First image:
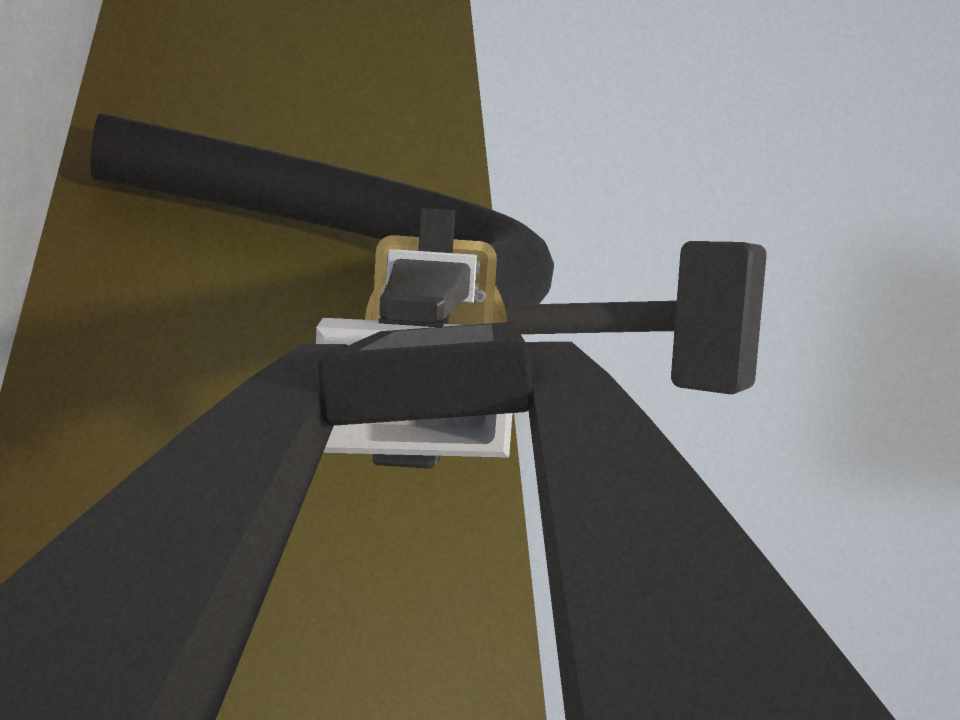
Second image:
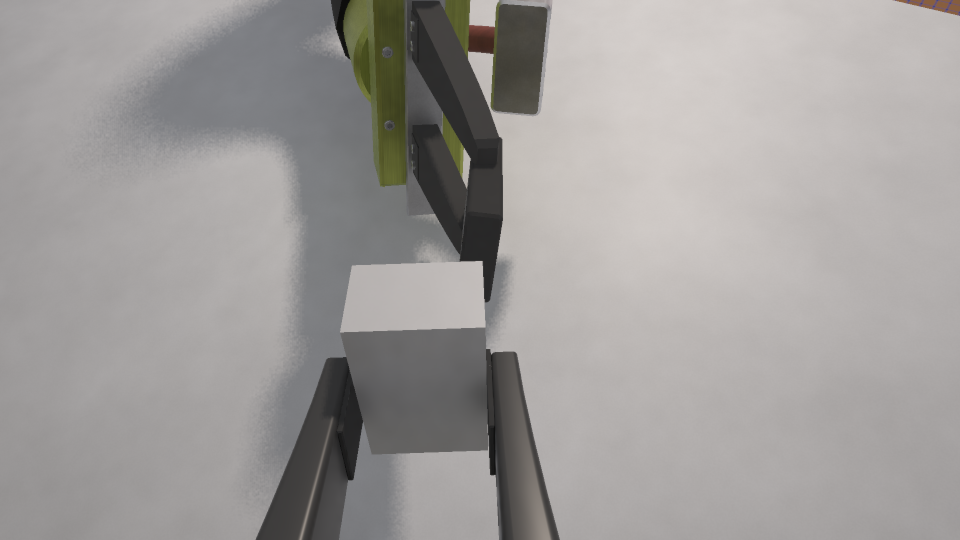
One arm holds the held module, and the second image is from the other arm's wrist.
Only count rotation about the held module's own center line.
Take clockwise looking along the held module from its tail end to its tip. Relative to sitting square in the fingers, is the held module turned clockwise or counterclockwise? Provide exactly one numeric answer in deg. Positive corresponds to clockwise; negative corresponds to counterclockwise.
-3
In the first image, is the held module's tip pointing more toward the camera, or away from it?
away
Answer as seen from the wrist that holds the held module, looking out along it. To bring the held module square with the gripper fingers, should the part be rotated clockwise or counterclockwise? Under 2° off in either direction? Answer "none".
clockwise
